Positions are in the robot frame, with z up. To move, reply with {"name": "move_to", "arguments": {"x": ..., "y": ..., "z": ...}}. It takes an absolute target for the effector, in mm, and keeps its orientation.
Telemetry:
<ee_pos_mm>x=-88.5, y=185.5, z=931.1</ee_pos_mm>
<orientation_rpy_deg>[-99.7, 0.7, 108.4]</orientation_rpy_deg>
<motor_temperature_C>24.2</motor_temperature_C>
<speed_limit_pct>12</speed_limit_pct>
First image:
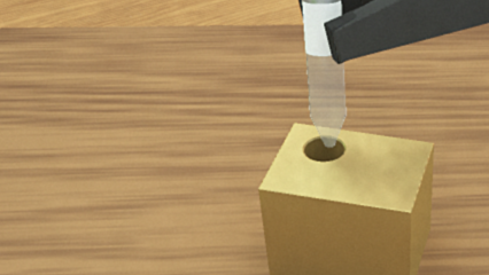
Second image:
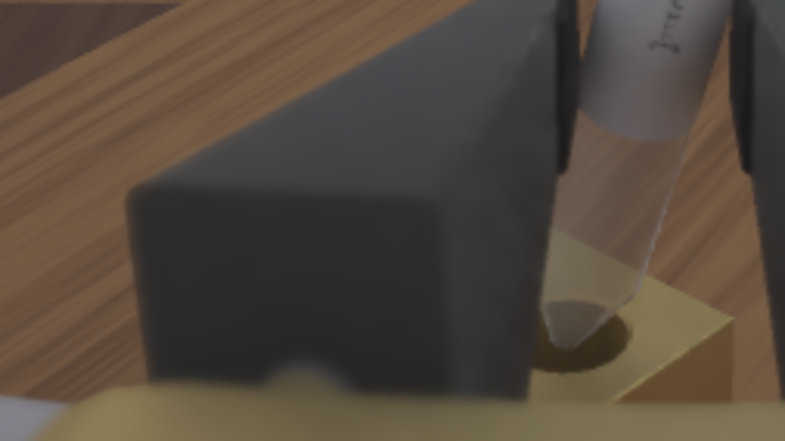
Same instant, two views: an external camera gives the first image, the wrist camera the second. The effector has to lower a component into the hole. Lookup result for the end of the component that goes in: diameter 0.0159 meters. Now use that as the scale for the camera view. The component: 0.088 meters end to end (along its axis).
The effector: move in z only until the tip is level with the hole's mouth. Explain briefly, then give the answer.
Now at x=-88.5, y=185.5, z=931.1
Move by x=0.0, y=0.0, z=-0.7
x: -88.5 + 0.0 = -88.5
y: 185.5 + 0.0 = 185.5
z: 931.1 - 0.7 = 930.4
=> {"name": "move_to", "arguments": {"x": -88.5, "y": 185.5, "z": 930.4}}
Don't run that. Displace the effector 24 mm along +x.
{"name": "move_to", "arguments": {"x": -64.5, "y": 185.5, "z": 931.1}}
